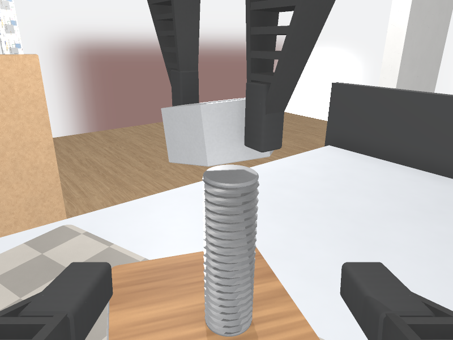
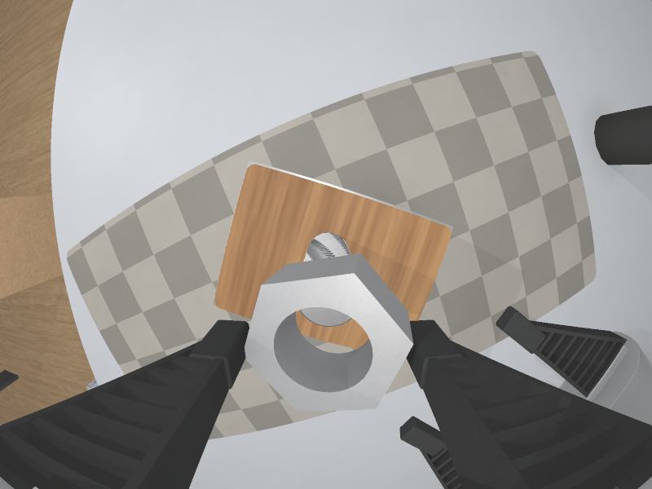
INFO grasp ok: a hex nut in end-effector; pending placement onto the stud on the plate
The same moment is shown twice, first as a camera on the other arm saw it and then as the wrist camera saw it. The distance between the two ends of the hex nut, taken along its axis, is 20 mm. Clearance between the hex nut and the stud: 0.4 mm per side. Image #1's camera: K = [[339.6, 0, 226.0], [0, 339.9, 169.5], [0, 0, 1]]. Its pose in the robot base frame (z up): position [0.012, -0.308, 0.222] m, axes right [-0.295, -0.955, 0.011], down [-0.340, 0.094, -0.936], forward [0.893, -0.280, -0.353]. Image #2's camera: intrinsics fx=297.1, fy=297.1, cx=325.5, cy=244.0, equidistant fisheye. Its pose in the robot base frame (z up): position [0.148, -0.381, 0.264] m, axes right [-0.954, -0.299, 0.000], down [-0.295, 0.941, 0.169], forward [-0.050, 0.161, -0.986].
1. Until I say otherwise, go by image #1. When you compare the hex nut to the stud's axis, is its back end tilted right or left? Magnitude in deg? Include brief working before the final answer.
Leading end at (225, 153)
20 mm back along its center line: (219, 102)
If it were straight, that would be at (226, 102)
The difference has a component of 6.5 px left
At about 2.65 px/mm, that's 6.5 / 2.65 = 2.5 mm
Its back end leans asin(2.5 / 20) = 7° that way, so its leading end points right
Answer: 7° left

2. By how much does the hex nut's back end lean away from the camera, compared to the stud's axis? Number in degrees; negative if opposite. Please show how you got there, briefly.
If it were straight, the hex nut would be seen about 72° from end-on
It's seen about 80° from end-on
Its back end leans 80 - 72 = 8° farther from the camera, so its leading end points closer to the camera
Answer: 8

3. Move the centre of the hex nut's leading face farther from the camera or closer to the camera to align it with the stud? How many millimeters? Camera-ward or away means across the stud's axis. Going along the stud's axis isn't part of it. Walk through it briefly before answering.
Image #1: leading end at (225, 153), stud at (230, 173)
Image #2: leading end at (334, 318), stud at (329, 296)
Let g be the gap along the axis, d the offset away from image #1's camera, and s the offset to the right in image #1
s ≈ -2.3 mm
In image #1 it looks 7.7 mm out along the axis: 0.93 g + 0.36 d = 7.7
In image #2 it looks 1.4 mm across the axis (right is positive): -0.8 d + 0.6 s = 1.4
Solving: g = 9.6 mm, d = -3.5 mm
Answer: 3.5 mm farther

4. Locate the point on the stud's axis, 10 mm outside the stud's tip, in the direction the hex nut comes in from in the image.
(231, 150)

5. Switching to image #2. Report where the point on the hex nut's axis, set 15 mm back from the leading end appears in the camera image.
(325, 342)

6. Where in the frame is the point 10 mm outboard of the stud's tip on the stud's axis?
(329, 307)

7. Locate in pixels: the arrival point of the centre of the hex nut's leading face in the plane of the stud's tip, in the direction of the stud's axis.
(334, 307)

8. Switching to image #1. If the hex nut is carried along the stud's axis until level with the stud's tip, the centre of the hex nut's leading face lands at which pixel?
(225, 176)

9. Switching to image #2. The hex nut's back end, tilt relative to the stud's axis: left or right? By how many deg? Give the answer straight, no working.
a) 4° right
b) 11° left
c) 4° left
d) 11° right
b

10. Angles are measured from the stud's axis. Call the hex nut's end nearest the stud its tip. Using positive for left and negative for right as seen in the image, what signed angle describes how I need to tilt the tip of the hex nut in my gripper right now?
11°
